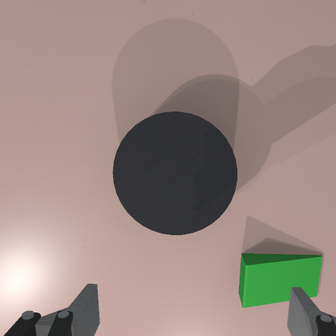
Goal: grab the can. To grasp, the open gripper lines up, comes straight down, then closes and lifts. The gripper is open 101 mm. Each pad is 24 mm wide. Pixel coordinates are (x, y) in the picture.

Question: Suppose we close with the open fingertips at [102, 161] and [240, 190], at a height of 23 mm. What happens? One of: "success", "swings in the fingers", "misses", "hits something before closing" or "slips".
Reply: success
